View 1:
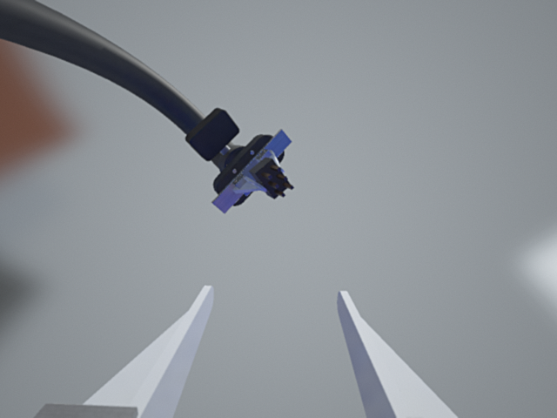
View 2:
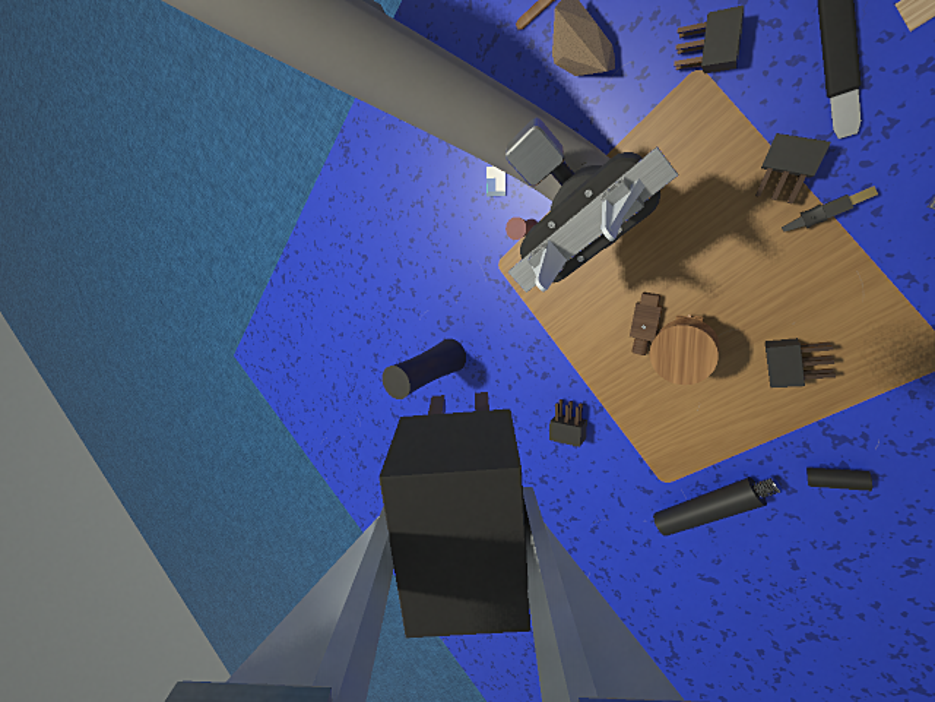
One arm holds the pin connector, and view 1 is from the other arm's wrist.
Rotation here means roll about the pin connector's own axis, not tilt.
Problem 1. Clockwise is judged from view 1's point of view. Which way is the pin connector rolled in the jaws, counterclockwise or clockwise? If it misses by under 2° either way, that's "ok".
Clockwise
